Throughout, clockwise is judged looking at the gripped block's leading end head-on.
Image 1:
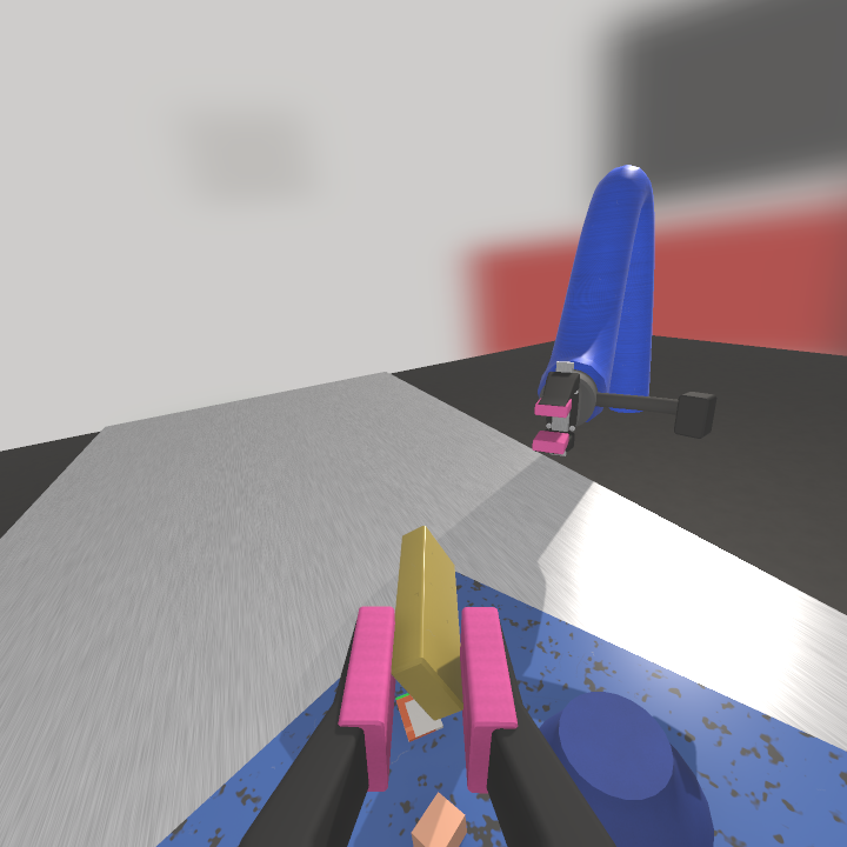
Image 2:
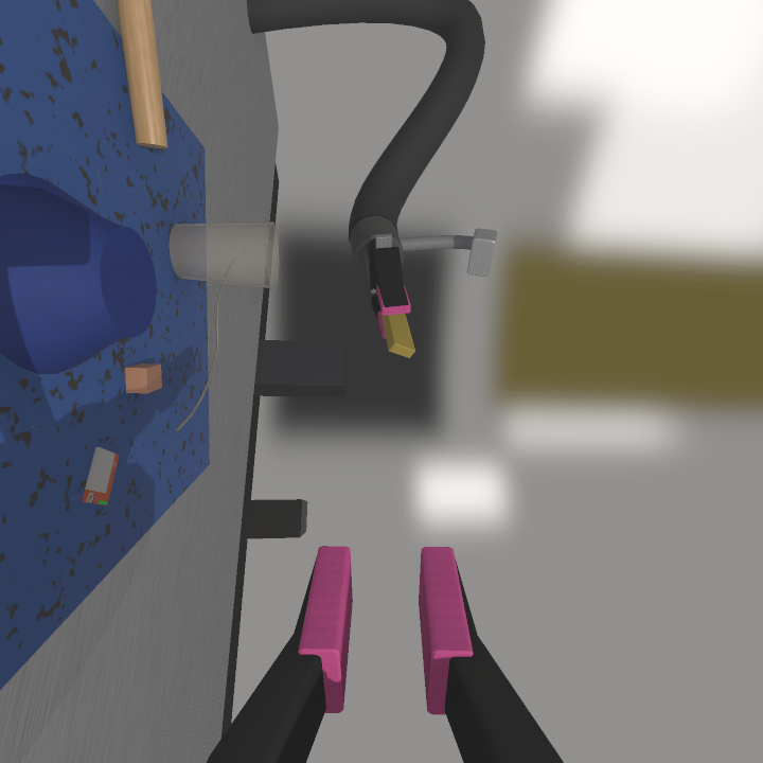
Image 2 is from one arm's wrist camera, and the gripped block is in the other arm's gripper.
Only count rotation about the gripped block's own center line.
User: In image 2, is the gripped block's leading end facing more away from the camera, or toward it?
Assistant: toward
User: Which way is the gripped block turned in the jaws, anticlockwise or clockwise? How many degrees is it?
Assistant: clockwise, 31°
